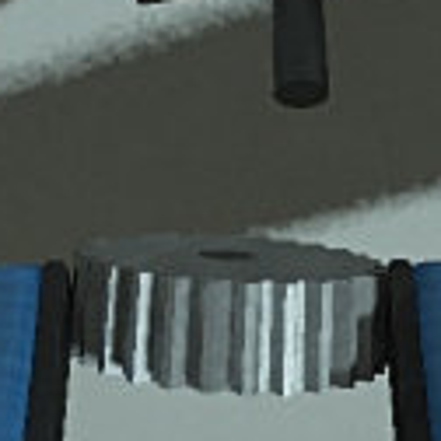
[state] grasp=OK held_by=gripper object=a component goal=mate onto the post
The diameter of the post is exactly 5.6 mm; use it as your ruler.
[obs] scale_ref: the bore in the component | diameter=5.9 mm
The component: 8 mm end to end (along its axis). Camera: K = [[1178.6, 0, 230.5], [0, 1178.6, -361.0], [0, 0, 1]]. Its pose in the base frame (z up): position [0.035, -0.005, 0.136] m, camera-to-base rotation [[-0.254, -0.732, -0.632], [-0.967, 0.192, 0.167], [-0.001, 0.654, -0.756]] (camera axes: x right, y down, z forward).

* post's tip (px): [301, 94]
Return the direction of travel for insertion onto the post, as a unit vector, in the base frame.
[0.00, 0.00, -1.00]
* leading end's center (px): [231, 255]
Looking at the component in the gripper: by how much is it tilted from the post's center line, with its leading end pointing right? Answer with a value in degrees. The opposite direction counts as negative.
4
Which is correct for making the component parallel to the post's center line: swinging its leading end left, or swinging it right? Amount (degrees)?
left, 4°
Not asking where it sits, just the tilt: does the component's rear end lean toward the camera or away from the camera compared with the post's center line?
away
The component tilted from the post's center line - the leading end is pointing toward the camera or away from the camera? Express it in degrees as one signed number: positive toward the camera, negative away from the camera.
29
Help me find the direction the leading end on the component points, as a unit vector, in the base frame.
[0.46, -0.17, -0.87]
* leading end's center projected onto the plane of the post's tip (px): [231, 92]
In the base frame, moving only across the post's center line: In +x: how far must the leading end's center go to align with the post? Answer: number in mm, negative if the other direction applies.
-2
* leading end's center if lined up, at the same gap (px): [309, 257]
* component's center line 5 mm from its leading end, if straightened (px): [231, 316]
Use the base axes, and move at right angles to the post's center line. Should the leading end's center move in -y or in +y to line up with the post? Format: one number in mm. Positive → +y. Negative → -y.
-7
